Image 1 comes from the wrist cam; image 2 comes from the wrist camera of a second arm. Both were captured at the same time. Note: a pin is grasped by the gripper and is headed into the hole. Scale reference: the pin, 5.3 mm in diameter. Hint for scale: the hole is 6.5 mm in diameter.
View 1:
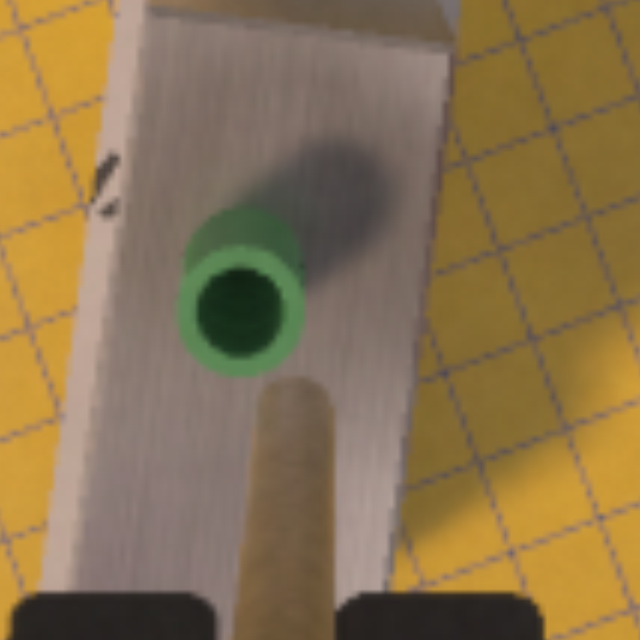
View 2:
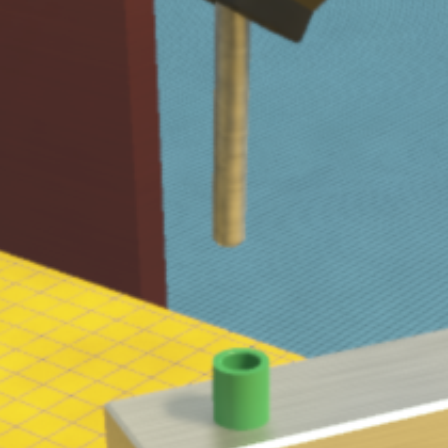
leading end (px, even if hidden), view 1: [294, 411]
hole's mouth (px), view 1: [240, 312]
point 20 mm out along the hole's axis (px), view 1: [235, 417]
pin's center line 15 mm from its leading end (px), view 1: [289, 519]
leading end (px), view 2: [228, 242]
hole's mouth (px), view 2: [241, 360]
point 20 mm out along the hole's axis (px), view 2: [240, 242]
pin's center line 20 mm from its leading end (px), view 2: [231, 112]
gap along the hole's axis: 19 mm
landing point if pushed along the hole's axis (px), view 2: [230, 351]
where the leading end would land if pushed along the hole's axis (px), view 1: [292, 314]

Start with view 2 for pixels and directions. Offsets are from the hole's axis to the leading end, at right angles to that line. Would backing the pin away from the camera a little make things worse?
Yes

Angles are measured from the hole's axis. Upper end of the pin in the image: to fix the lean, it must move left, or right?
left

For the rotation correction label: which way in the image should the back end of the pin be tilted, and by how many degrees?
Left, 2°

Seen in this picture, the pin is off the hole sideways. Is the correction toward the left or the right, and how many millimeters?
Toward the right, 2 mm

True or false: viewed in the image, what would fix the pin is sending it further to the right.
True
